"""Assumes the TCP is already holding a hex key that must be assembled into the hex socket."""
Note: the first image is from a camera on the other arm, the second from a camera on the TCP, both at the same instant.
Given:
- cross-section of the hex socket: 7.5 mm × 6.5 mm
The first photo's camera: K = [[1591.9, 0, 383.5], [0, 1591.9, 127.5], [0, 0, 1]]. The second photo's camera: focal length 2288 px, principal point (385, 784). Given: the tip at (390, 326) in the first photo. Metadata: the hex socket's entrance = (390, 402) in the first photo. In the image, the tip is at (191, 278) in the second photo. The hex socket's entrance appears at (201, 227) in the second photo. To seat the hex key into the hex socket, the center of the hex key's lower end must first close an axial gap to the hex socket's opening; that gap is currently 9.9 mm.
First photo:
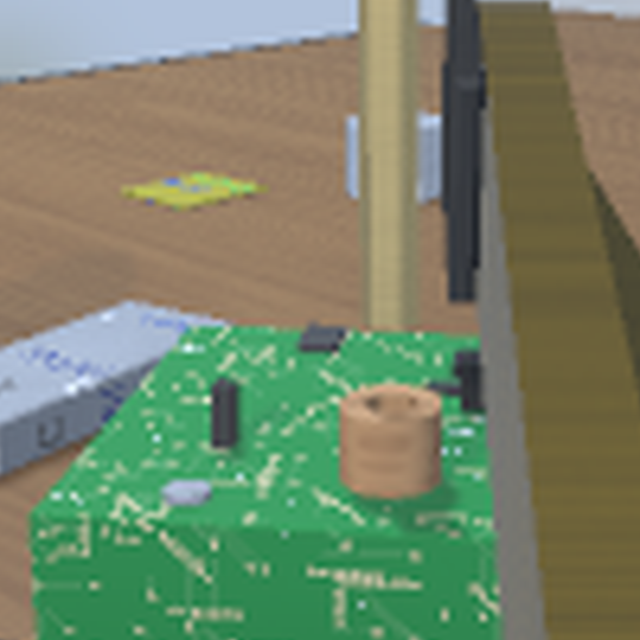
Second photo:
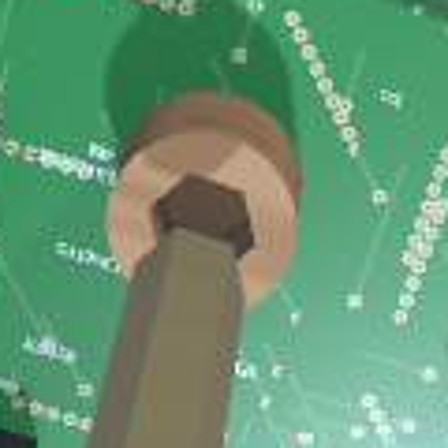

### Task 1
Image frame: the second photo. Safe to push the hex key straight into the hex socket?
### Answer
Yes. It's lined up and straight, so push it straight in.
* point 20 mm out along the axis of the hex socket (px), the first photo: (389, 246)
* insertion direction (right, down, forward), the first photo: [0.01, 0.98, 0.19]
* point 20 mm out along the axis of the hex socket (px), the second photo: (179, 338)
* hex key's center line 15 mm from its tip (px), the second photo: (171, 372)
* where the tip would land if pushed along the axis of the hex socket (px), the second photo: (201, 227)
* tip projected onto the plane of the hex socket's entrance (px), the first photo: (391, 402)
